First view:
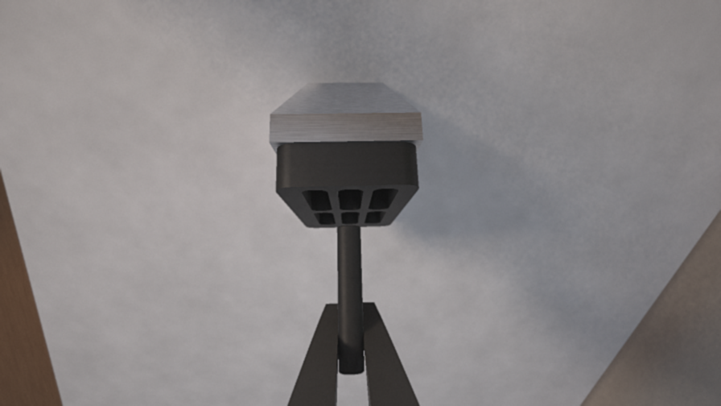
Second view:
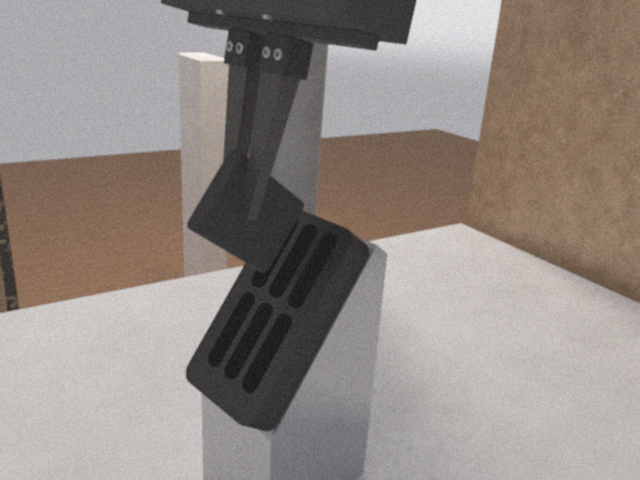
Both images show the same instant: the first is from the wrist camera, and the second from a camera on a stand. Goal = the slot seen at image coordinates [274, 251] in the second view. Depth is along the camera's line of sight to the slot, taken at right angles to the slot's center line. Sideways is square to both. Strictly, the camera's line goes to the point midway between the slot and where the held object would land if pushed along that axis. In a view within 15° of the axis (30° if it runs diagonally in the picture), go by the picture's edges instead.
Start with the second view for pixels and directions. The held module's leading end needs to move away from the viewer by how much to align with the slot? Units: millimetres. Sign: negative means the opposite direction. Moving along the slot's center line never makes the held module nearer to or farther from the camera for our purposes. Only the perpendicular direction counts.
14.2
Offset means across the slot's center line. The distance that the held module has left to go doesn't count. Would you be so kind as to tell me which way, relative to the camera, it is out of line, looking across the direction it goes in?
Toward the camera
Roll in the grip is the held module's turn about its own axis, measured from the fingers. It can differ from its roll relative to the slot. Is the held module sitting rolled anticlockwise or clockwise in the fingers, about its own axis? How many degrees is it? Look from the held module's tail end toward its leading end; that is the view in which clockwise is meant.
0°
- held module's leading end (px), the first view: [348, 232]
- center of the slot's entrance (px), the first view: [318, 201]
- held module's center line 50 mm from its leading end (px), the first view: [351, 345]
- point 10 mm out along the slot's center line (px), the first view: [318, 221]
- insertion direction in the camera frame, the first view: [-0.03, -0.98, 0.22]
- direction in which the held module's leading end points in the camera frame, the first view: [-0.03, -0.97, 0.23]
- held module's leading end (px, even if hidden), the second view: [280, 235]
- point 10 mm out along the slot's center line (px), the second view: [264, 244]
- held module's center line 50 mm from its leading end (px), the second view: [221, 194]
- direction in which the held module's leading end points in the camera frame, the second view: [0.53, 0.40, 0.75]
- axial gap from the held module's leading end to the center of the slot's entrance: 17.3 mm
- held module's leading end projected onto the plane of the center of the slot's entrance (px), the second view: [298, 247]
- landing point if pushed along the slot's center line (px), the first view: [348, 197]
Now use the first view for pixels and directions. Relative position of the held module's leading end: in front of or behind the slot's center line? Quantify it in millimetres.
in front, 8.6 mm
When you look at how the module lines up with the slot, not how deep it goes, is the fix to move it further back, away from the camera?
Yes
